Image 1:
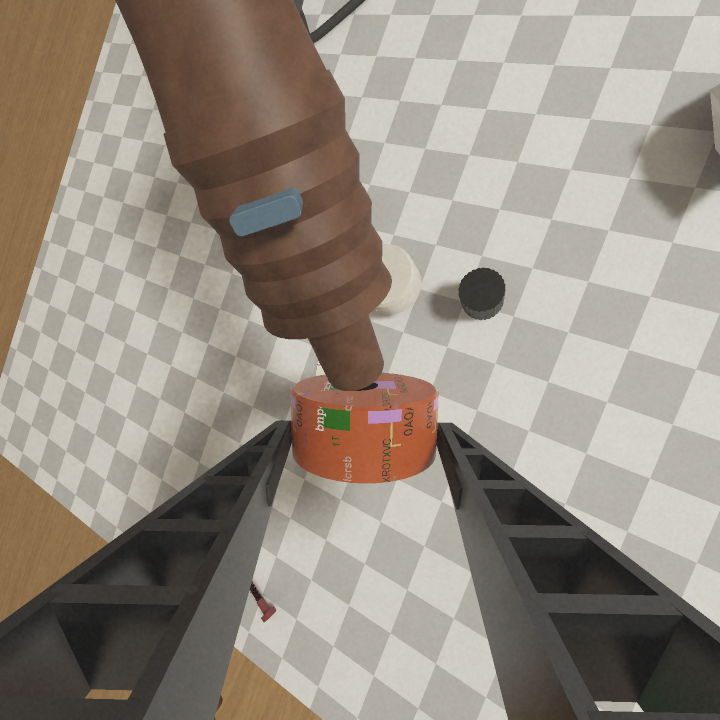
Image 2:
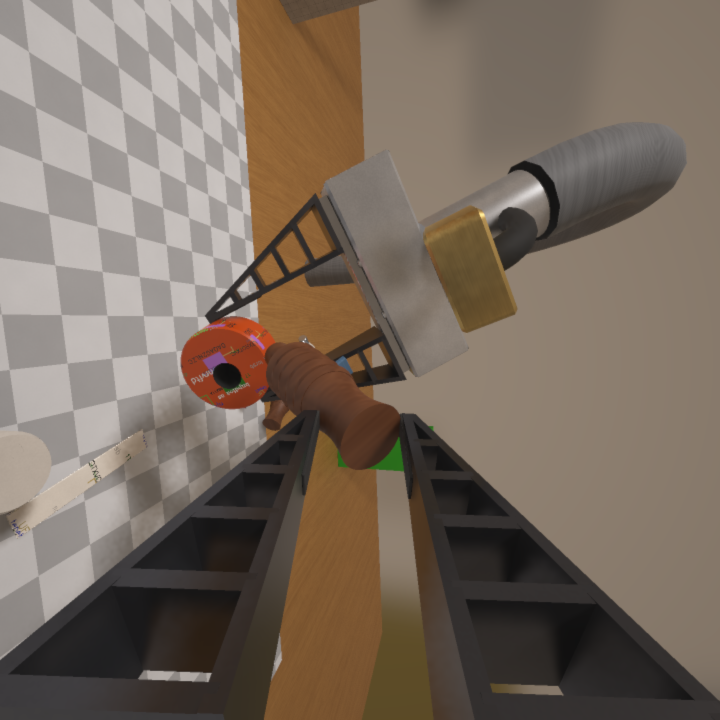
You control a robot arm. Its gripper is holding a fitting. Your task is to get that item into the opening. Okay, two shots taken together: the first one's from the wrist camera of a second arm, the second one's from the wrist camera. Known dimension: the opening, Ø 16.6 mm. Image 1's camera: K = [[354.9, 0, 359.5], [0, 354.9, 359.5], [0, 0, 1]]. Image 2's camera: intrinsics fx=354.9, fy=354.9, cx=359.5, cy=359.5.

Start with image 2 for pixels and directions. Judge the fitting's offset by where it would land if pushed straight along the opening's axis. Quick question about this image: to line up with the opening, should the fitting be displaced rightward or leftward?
It should be displaced leftward.

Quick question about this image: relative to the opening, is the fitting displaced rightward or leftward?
It's displaced rightward.

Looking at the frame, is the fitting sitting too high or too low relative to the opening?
Too high

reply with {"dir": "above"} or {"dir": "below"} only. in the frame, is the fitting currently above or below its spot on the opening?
{"dir": "above"}

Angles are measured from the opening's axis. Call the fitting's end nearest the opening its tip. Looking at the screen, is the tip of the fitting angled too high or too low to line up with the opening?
Too high

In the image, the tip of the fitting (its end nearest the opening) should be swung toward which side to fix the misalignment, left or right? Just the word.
right
